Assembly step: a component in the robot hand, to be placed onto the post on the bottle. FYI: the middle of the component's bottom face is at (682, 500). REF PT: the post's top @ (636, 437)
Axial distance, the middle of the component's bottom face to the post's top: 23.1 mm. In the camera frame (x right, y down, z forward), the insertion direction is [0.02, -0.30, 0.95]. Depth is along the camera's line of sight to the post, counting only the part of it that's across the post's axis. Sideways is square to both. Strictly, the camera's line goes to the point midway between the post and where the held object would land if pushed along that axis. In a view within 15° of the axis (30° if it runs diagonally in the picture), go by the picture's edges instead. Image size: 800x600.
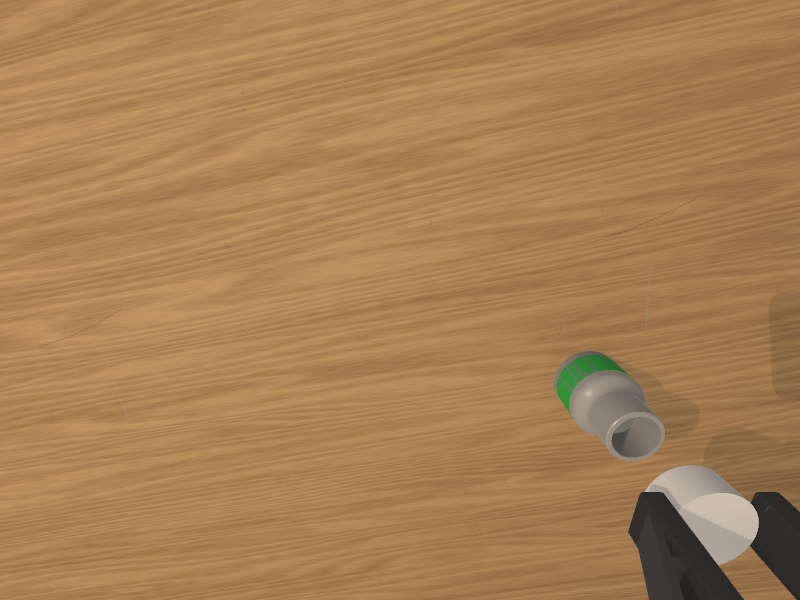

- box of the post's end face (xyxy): [607, 413, 665, 460]
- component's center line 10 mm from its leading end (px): (707, 527)
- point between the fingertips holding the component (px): (700, 512)
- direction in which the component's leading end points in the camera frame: [0.00, -0.26, 0.97]
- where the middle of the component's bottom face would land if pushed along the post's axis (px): (639, 449)
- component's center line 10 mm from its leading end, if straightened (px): (706, 528)

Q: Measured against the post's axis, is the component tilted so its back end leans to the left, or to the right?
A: right

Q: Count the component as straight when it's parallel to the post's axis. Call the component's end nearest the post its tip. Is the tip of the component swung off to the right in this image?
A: No.

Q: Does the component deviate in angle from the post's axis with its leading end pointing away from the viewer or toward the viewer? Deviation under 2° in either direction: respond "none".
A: none

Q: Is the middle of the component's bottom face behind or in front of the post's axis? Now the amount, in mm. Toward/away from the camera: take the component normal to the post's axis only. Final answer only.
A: behind, 5.1 mm

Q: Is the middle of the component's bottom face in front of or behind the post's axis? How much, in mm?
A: behind, 5.1 mm
